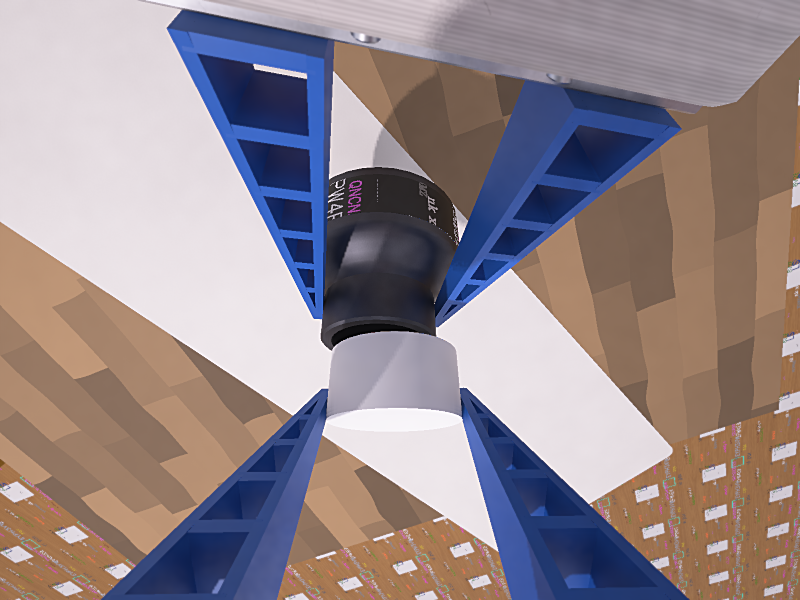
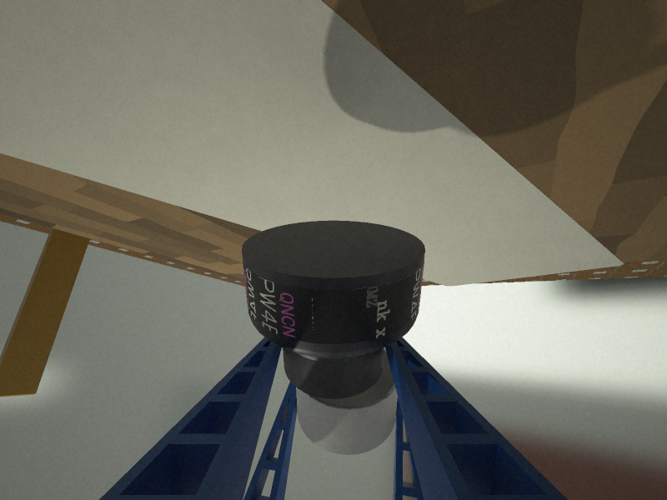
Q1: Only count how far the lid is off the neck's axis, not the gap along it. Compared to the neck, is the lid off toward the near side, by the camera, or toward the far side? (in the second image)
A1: Toward the far side, 1.8 mm.

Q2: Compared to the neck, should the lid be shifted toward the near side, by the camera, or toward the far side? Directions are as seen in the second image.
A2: Toward the near side, 1.8 mm.

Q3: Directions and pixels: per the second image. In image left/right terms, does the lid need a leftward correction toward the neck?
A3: Yes

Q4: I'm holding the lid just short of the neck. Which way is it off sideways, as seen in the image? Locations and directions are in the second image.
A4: Right.
